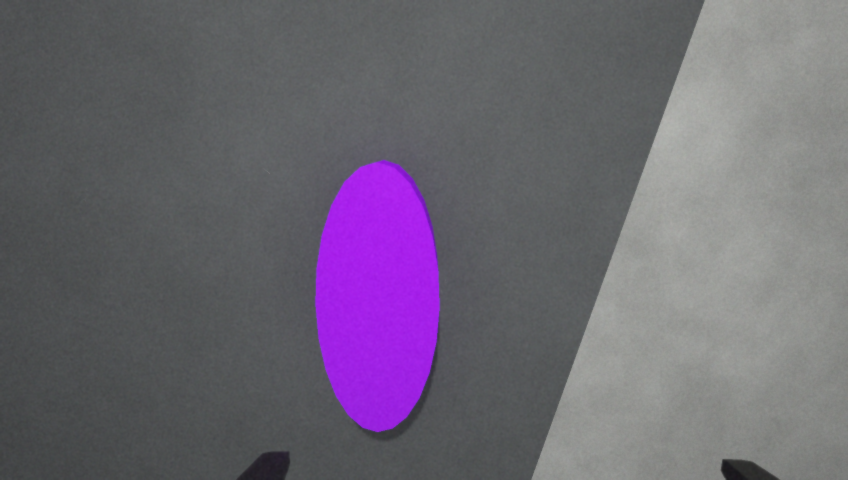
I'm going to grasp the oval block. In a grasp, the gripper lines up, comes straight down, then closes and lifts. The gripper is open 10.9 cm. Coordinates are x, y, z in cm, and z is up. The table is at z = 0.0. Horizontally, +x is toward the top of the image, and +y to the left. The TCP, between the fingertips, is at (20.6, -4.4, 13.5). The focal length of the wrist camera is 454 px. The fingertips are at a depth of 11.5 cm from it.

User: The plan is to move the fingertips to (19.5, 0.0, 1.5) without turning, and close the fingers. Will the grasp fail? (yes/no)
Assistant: no

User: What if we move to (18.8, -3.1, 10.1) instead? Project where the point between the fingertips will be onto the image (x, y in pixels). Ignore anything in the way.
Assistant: (446, 437)

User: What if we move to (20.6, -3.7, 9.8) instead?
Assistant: (464, 385)
